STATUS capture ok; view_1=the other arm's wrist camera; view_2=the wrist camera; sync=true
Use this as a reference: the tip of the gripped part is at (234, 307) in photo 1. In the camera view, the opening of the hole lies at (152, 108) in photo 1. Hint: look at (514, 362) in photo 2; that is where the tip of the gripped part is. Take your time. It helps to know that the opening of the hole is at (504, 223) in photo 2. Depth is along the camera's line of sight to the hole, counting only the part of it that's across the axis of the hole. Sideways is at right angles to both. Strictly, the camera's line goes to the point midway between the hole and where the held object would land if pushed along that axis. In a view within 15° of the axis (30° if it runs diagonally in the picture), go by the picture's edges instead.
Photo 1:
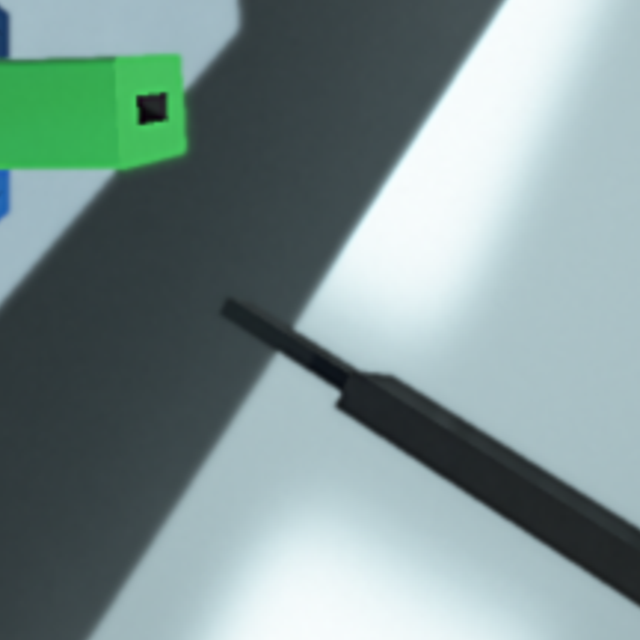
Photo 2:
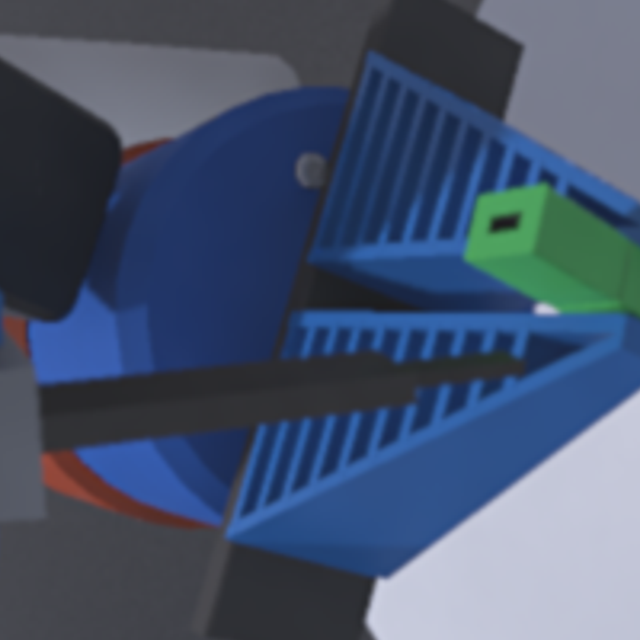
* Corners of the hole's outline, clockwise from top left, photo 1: (136, 95), (166, 92), (168, 120), (137, 125)
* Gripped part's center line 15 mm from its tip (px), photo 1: (414, 421)
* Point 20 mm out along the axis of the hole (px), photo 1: (472, 103)
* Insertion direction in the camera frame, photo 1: [-0.97, 0.01, 0.24]
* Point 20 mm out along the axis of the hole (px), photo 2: (335, 120)
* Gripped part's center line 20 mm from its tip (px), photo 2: (287, 388)
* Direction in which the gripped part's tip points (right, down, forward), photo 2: [0.85, -0.12, 0.51]
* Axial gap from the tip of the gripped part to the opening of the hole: 2 mm
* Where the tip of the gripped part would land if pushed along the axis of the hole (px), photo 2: (528, 369)
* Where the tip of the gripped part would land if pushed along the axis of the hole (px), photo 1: (210, 306)
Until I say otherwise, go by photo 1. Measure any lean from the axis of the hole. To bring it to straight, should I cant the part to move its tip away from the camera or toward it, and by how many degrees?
Tip toward the camera, 10°
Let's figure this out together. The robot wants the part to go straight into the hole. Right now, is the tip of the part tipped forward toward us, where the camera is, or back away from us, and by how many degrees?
Back away from us, 10 degrees.
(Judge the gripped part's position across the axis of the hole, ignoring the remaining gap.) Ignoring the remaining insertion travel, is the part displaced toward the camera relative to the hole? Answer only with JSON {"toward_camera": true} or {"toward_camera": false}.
{"toward_camera": false}
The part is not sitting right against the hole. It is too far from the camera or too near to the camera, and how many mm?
Too far from the camera, by 9 mm.
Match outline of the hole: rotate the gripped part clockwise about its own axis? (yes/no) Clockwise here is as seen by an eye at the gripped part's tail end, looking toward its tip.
No
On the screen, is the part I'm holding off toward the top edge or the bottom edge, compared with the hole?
bottom
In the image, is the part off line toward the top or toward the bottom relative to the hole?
Toward the bottom
